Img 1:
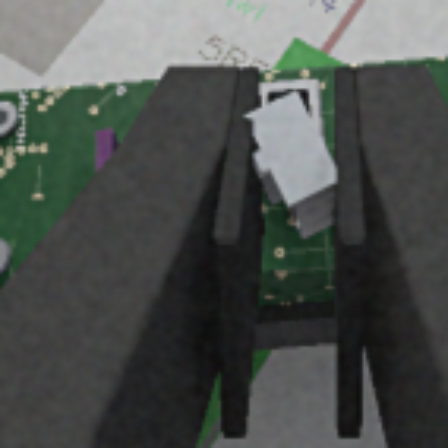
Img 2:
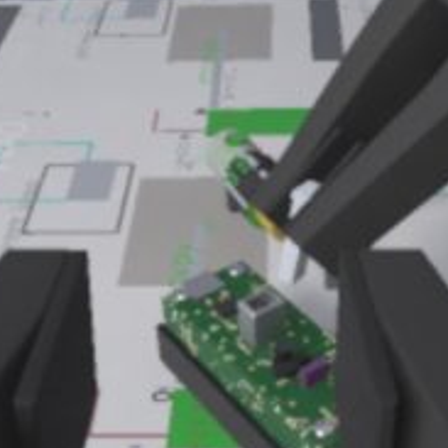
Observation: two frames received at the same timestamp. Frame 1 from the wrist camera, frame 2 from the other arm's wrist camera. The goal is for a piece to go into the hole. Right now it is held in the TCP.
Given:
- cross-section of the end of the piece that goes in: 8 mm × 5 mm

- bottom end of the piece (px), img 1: (307, 199)
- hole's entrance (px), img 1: (289, 119)
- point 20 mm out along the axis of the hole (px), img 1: (281, 41)
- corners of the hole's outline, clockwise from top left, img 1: (266, 91), (308, 87), (313, 148), (270, 151)
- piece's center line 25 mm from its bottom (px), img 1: (295, 156)
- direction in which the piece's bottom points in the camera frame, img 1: [0.03, 0.28, 0.96]
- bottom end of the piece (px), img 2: (291, 277)
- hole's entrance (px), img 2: (261, 300)
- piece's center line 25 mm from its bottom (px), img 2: (306, 203)
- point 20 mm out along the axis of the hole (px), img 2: (259, 244)
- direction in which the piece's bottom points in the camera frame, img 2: [-0.14, 0.84, 0.52]
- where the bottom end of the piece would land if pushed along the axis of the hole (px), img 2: (291, 283)
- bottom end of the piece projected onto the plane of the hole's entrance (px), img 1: (307, 206)

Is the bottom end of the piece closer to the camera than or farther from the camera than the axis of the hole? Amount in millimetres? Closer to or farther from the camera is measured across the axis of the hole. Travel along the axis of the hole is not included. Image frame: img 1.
closer, 11.8 mm

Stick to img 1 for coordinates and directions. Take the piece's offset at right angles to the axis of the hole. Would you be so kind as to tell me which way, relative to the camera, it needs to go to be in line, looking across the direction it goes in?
Away from the camera

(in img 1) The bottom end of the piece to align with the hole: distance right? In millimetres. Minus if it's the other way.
-1.2

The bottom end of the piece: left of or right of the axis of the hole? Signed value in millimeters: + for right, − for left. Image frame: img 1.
1.2

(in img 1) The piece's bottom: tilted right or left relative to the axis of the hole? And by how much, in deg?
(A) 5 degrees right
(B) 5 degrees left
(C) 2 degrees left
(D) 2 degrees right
D

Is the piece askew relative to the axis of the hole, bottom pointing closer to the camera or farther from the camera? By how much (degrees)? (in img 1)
farther, 11 degrees

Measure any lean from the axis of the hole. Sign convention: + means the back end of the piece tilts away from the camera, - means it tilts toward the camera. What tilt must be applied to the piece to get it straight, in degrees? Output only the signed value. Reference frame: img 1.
+11

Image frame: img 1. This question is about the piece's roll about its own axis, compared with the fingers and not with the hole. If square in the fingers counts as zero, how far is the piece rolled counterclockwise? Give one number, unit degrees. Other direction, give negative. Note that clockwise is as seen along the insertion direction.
26

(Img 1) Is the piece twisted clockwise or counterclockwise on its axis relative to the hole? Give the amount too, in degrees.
counterclockwise, 22 degrees

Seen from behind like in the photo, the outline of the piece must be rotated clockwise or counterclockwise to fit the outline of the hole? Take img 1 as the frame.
clockwise

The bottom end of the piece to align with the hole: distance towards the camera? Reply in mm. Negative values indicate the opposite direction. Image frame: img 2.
8.0
